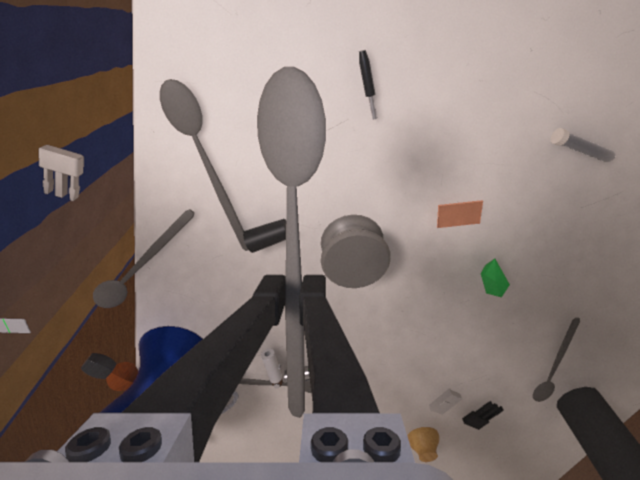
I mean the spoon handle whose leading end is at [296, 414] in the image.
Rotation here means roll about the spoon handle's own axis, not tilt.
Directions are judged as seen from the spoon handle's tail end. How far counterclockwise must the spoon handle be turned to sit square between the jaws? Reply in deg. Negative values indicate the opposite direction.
21.0
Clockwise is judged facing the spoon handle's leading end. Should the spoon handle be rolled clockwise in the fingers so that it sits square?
yes
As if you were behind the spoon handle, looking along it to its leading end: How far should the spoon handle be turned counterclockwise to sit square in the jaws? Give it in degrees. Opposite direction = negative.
21.0
